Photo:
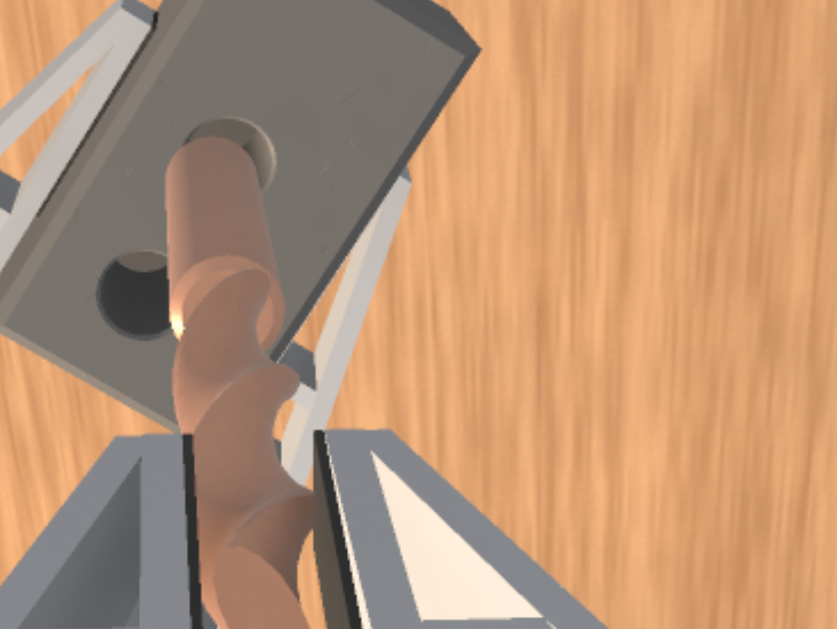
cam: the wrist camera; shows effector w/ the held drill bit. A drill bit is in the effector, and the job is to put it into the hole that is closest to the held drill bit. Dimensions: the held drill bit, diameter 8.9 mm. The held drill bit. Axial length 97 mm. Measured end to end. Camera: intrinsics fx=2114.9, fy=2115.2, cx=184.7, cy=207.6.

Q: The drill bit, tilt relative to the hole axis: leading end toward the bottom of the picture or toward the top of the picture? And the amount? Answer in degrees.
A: 0°

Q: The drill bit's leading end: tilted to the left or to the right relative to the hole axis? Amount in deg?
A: 0°

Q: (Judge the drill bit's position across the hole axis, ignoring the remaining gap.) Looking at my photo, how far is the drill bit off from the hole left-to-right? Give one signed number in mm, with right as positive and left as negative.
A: -2.0 mm

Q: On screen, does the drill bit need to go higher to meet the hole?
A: No

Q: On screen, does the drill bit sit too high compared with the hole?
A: Yes

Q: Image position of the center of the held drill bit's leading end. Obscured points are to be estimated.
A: x=211, y=179

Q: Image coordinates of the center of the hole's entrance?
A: x=227, y=163

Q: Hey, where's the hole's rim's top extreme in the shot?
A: x=227, y=119

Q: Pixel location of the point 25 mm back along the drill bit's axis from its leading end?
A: x=219, y=249

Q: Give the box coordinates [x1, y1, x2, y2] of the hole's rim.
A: [183, 120, 271, 206]

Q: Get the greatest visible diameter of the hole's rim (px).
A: 89 px

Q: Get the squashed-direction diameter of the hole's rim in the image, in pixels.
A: 86 px

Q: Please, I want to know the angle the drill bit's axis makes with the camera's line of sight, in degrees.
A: 14°

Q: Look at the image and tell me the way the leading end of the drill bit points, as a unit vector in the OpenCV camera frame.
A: [-0.02, -0.25, 0.97]

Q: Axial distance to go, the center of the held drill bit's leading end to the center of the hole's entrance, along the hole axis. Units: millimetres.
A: Unclear when looking along the axis: about 0 to 18 mm. A look from the side would help.

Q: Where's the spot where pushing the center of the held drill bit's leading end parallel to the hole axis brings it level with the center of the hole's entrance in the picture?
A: x=207, y=152

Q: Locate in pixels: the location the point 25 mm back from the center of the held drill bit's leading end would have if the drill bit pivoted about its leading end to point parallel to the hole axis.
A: x=219, y=249
